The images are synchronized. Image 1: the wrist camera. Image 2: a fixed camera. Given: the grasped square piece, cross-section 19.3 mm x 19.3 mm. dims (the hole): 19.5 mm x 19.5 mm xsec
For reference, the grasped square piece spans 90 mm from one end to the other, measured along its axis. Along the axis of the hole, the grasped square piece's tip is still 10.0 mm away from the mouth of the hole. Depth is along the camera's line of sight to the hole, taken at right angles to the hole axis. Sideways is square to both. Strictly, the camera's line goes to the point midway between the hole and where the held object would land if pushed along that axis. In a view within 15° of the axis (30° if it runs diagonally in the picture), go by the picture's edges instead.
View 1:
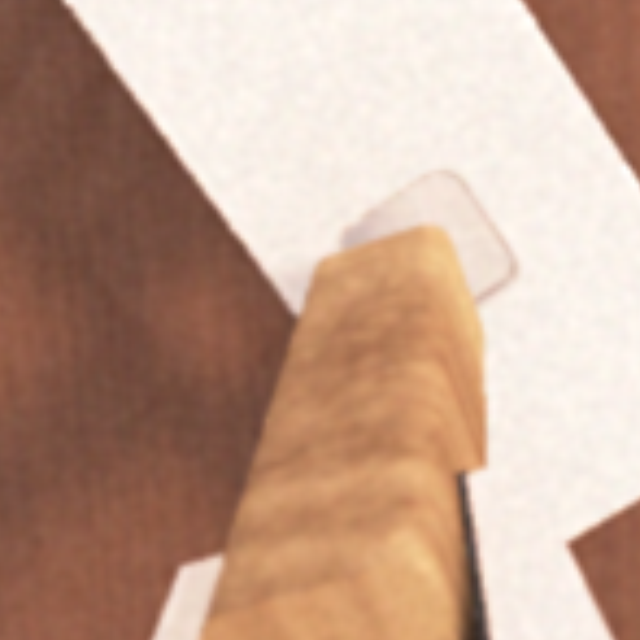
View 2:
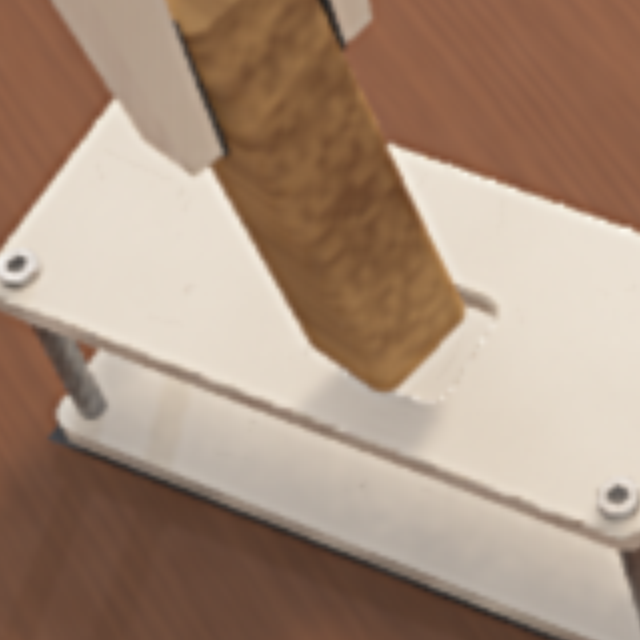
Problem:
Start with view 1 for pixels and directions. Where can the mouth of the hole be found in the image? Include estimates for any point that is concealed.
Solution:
x=427, y=260

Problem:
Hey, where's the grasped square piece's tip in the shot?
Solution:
x=399, y=305

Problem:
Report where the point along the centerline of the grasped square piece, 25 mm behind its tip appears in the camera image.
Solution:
x=389, y=376

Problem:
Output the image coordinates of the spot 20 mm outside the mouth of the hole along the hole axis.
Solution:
x=433, y=309

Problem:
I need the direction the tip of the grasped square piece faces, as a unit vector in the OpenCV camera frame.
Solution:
[0.06, -0.31, 0.95]

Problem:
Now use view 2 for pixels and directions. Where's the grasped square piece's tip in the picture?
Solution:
x=386, y=323

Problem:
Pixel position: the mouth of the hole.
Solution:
x=415, y=333

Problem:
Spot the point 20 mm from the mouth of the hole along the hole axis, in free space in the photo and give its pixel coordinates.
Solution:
x=388, y=259

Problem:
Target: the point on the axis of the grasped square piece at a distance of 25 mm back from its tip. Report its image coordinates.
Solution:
x=339, y=233

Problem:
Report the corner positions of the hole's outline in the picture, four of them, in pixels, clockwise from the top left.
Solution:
x=394, y=265, x=501, y=305, x=438, y=403, x=329, y=362

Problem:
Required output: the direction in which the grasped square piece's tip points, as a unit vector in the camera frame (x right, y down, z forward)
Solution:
[0.13, 0.54, 0.83]

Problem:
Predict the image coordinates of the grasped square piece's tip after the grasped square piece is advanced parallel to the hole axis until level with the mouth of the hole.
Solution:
x=400, y=359

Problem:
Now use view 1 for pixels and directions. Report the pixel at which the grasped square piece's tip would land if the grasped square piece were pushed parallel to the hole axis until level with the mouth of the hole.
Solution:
x=397, y=281

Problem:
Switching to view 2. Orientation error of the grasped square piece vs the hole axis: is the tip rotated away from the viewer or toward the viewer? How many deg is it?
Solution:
0 degrees

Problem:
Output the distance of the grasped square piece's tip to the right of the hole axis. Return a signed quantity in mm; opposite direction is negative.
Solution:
-3.6

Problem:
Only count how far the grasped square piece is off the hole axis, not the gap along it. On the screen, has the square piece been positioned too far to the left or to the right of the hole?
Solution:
It has been positioned too far to the left.

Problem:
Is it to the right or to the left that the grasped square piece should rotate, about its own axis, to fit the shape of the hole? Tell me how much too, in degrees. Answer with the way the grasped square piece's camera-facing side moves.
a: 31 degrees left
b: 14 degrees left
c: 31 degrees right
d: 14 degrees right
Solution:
d

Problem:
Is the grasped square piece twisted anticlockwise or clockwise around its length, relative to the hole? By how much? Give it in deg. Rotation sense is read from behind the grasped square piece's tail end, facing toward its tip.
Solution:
14 degrees clockwise

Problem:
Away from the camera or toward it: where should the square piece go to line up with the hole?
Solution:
Away from it

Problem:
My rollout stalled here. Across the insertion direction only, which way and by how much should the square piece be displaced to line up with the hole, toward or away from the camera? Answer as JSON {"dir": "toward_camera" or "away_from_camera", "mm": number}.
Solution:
{"dir": "away_from_camera", "mm": 3.6}

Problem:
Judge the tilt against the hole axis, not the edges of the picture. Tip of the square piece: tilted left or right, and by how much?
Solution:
Right by 4°

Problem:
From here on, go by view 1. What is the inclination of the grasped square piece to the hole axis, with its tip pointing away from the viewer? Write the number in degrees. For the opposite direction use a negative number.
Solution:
1

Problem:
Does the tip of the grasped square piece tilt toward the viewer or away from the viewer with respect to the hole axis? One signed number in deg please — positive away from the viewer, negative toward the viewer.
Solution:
1
